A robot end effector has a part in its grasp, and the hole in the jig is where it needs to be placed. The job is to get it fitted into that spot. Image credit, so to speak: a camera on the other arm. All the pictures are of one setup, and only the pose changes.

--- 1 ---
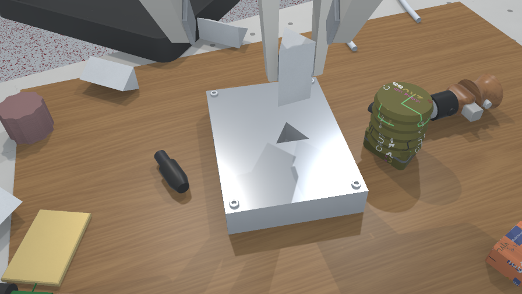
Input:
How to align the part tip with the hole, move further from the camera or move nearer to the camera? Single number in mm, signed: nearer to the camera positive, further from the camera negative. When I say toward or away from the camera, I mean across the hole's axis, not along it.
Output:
4
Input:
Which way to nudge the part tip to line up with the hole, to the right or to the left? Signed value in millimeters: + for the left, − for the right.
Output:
-1

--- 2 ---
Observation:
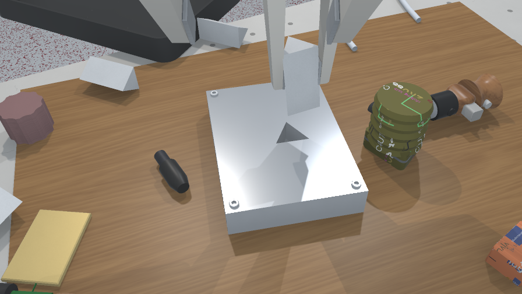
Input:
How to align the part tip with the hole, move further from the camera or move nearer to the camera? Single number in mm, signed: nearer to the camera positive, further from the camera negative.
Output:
1
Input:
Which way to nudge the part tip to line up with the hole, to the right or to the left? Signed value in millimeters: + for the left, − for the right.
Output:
5
